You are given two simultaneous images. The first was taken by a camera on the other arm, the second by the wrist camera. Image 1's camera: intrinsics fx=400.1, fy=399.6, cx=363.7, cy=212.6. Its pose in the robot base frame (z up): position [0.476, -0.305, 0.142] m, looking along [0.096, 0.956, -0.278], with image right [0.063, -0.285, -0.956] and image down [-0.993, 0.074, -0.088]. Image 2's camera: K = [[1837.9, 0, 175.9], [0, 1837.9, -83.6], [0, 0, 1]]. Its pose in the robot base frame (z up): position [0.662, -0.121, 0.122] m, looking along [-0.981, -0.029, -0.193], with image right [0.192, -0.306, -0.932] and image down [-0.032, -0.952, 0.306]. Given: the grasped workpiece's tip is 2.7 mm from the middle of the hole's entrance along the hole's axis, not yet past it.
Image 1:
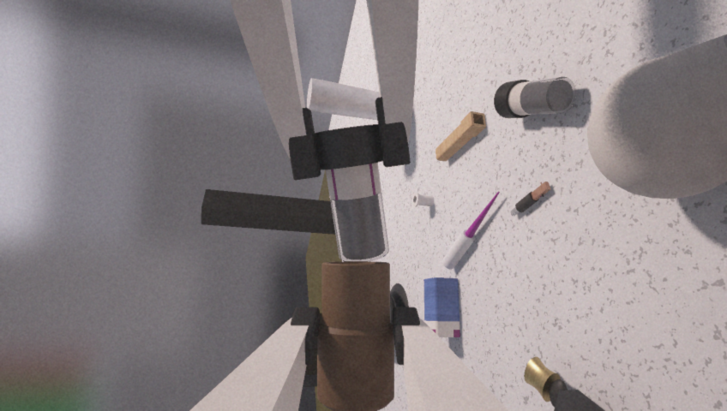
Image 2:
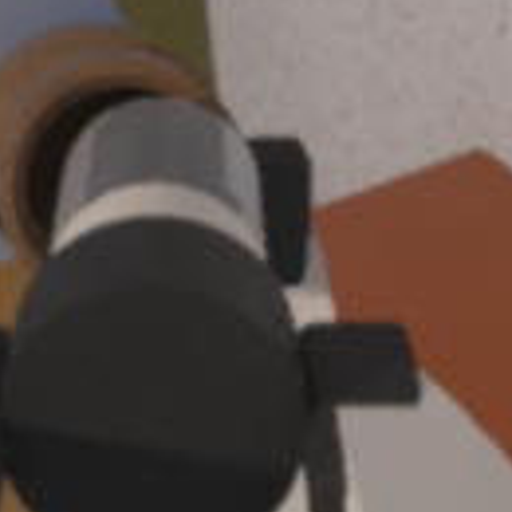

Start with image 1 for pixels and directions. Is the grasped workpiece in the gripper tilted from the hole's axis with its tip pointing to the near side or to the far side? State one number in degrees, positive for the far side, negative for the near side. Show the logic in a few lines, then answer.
If it were straight, the grasped workpiece would be seen about 88° from end-on
It's seen about 74° from end-on
Its back end leans 88 - 74 = 14° to the near side, so its tip points to the far side
So: 14
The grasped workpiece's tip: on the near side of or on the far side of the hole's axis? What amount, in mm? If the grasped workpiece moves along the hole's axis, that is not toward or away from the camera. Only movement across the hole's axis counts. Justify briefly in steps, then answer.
Tip at (364, 255), hole at (356, 262)
Gap along the axis ≈ 2.7 mm
Pushed straight in, it lands at (364, 262)
Its miss has a component of 0.0 px to the far side
Scale that way ≈ 0.12 px/mm
Offset = 0.0 / 0.12 = 0.0 mm
So: 0.0 mm
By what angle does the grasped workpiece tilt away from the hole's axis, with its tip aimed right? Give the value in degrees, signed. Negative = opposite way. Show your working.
Tip at (364, 255)
30 mm back along its center line: (353, 180)
If it were straight, that would be at (364, 180)
The difference has a component of 10.7 px left
At about 2.55 px/mm, that's 10.7 / 2.55 = 4.2 mm
Its back end leans asin(4.2 / 30) = 8° that way, so its tip points right
So: 8
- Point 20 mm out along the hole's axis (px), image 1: (356, 212)
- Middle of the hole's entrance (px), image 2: (125, 186)
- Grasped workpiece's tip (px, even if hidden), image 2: (160, 186)
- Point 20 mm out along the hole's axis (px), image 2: (148, 215)
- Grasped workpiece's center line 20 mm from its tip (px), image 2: (157, 267)
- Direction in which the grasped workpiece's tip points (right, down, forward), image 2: [0.01, -0.23, 0.97]
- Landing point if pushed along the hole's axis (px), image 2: (157, 183)
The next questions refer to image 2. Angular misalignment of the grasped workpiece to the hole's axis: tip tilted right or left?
Right
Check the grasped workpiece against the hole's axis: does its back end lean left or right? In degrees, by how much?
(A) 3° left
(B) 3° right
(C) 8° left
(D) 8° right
C
